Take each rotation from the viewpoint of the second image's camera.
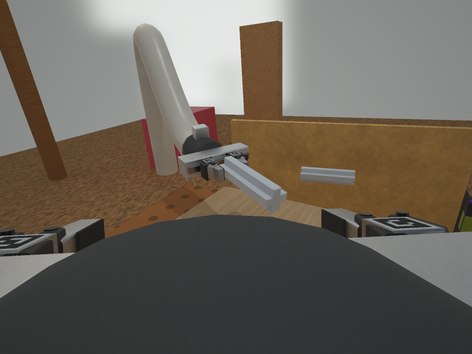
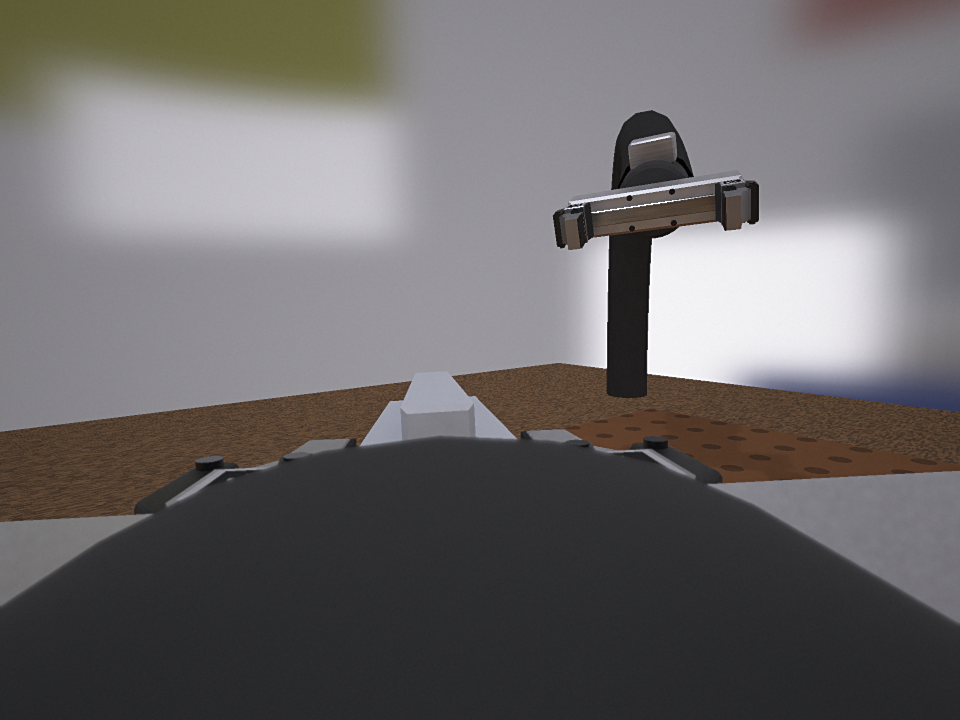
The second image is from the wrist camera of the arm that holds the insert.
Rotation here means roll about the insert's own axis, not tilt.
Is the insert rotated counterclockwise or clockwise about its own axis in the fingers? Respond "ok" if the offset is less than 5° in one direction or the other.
ok
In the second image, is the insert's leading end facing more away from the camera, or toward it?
away
